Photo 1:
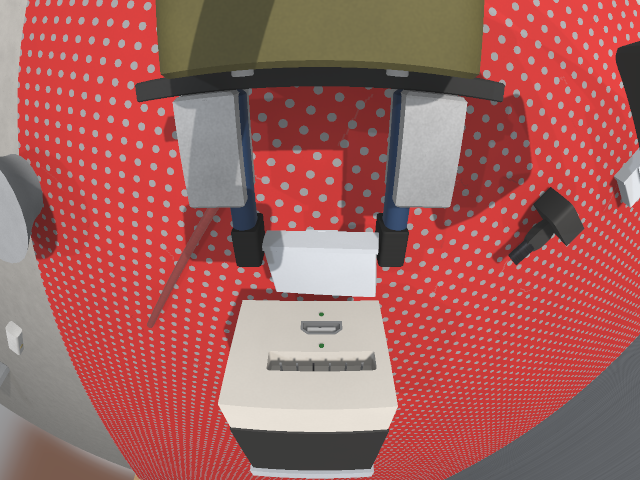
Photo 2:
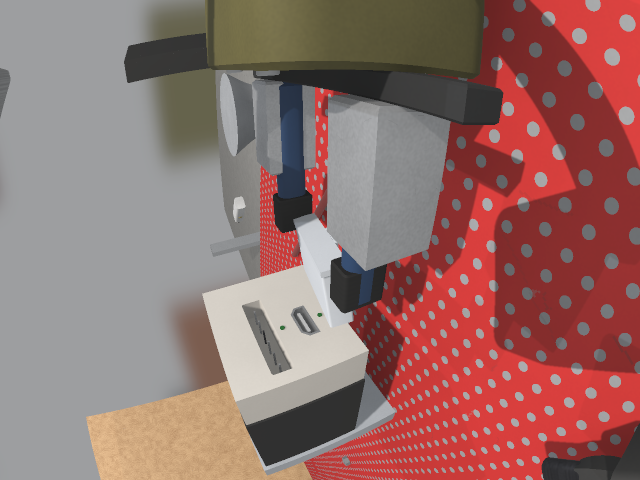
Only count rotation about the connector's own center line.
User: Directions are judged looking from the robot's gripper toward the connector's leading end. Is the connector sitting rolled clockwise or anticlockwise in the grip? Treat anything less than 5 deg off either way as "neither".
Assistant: Clockwise
